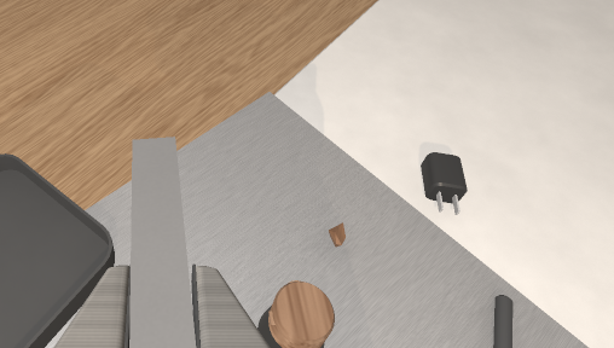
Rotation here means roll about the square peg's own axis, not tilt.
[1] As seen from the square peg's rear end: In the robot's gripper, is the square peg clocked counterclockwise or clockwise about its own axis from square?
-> Counterclockwise
